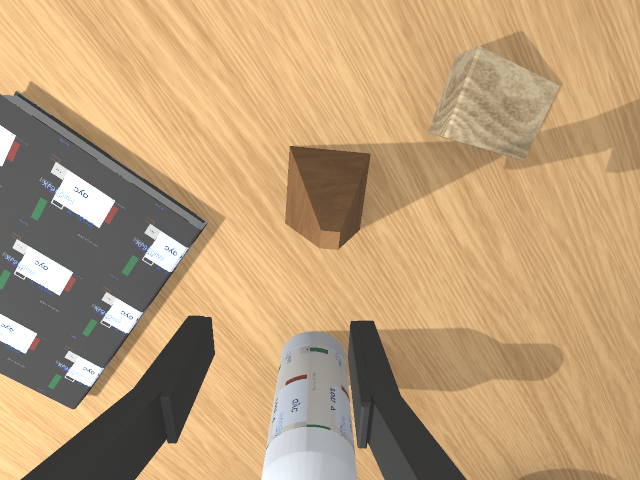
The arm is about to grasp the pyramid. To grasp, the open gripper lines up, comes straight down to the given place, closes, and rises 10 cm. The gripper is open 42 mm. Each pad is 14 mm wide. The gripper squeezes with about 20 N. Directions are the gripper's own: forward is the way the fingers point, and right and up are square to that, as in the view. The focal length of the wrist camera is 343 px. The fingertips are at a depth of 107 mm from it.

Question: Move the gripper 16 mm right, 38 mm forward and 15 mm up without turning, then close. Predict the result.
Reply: The fingers miss it, and close on air.

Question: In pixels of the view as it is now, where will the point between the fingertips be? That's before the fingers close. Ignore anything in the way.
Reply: (331, 249)

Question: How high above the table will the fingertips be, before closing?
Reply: 99 mm

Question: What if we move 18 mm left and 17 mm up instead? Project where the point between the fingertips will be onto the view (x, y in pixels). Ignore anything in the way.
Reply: (218, 287)

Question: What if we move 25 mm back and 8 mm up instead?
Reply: (269, 376)
